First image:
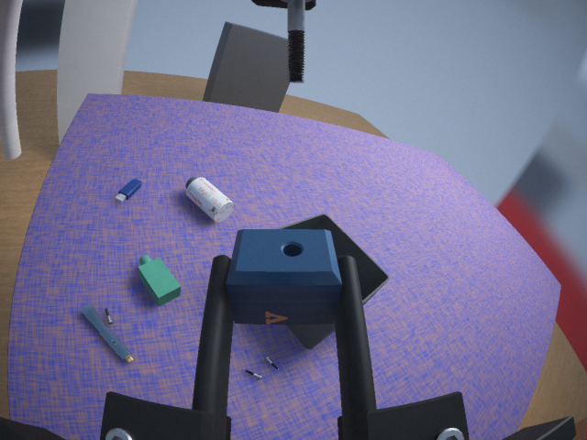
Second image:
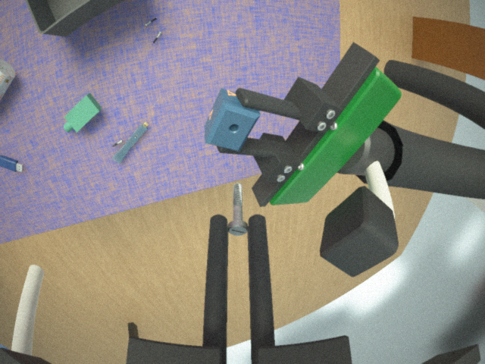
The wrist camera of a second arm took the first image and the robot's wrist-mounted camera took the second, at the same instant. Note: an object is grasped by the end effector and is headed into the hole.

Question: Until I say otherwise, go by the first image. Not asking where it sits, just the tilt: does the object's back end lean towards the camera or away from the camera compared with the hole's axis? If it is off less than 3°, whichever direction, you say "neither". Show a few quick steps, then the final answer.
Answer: Tip at [296, 82]
10 mm back along its center line: [296, 26]
If it were straight, that would be at [297, 25]
The difference has a component of 0.7 px away from the camera
At about 0.58 px/mm, that's 0.7 / 0.58 = 1.2 mm
Its back end leans asin(1.2 / 10) = 7° that way, so its tip points towards the camera
Final answer: away
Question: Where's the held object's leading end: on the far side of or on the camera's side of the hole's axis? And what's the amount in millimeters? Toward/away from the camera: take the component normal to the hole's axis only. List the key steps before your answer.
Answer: The first image: tip at [296, 82], hole at [292, 248]
The second image: tip at [237, 185], hole at [234, 128]
Let g be the gap along the axis, d the offset away from the first image's camera, and s the offset to the right in the first image
s ≈ 0.0 mm
In the first image it looks 27.5 mm out along the axis: 0.76 g + 0.65 d = 27.5
In the second image it looks 18.7 mm out along the axis: 0.59 g - 0.46 d - 0.66 s = 18.7
Solving: g = 33.8 mm, d = 2.7 mm
Final answer: 2.7 mm to the far side
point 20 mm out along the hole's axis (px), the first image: [294, 162]
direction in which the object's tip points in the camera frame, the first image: [0.00, 0.90, 0.44]
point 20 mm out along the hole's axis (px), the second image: [240, 159]
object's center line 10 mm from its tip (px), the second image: [237, 210]
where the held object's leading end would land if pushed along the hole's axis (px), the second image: [228, 126]
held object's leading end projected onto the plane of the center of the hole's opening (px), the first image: [292, 240]
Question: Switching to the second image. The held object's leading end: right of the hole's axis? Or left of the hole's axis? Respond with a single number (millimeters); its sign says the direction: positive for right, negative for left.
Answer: -2.5
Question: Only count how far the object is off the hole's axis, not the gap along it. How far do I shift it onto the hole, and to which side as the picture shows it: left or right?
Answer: 2.5 mm to the right
